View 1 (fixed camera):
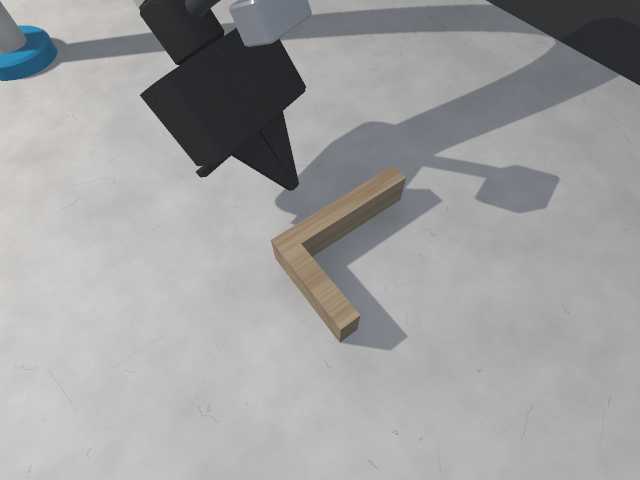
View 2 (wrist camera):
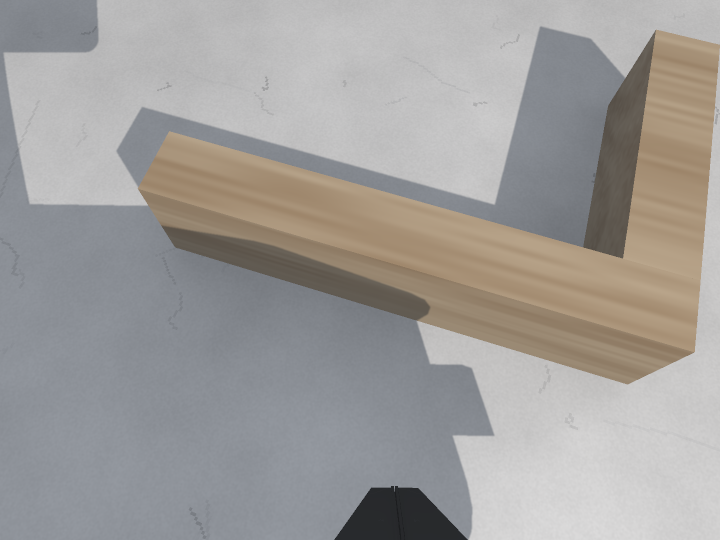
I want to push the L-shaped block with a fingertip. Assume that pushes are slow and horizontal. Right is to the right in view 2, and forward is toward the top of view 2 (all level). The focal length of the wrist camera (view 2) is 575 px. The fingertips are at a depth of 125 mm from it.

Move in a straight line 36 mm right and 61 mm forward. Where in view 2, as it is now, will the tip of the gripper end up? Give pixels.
(525, 246)

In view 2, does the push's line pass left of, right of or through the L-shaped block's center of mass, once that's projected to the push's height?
Right of it

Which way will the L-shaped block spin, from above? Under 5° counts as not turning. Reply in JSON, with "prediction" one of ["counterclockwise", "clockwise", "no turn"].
{"prediction": "counterclockwise"}
